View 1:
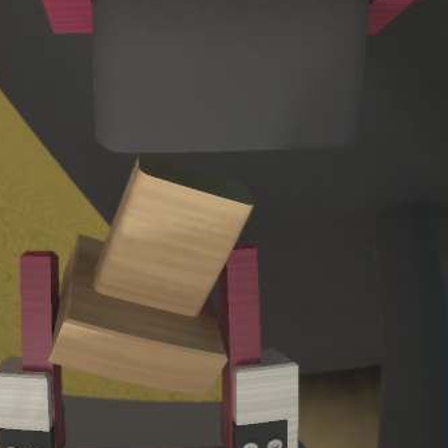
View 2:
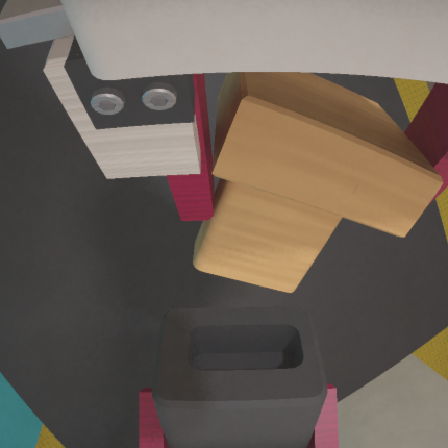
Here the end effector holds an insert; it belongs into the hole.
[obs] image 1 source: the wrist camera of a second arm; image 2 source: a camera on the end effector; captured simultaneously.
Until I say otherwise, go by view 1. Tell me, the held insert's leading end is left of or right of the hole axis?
Left
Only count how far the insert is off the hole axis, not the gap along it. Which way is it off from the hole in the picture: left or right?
Left
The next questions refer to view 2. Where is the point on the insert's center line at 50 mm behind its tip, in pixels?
x=307, y=144
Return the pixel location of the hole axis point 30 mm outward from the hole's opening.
x=247, y=287
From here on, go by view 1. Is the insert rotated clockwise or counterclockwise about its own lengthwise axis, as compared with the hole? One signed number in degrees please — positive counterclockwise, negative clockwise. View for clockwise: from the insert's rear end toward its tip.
0
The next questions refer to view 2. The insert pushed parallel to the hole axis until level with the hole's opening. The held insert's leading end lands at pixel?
x=243, y=316
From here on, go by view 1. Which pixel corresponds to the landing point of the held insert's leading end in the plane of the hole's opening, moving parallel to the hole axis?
x=199, y=98
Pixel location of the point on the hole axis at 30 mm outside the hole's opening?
x=201, y=214
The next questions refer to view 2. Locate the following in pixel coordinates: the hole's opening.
x=245, y=346
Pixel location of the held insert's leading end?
x=245, y=265
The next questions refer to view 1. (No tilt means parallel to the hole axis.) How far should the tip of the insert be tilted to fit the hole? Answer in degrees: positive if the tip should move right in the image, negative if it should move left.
-19°
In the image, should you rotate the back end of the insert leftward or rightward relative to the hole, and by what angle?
Rightward, 19°
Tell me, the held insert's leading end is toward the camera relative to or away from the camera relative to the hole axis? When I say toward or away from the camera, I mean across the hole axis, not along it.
Away
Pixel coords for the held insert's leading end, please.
x=196, y=179
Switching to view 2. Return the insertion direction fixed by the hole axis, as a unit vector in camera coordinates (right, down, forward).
[-0.02, 0.80, 0.61]
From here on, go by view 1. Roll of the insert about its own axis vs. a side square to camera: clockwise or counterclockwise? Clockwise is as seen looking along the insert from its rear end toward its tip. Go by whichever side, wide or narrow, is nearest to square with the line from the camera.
Clockwise
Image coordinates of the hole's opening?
x=207, y=115
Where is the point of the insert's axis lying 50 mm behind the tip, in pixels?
x=141, y=302
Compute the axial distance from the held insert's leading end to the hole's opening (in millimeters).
27 mm
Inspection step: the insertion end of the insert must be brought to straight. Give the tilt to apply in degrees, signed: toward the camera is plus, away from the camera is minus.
6°
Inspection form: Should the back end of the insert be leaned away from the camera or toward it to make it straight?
The back end should be leaned 6° away from the camera.
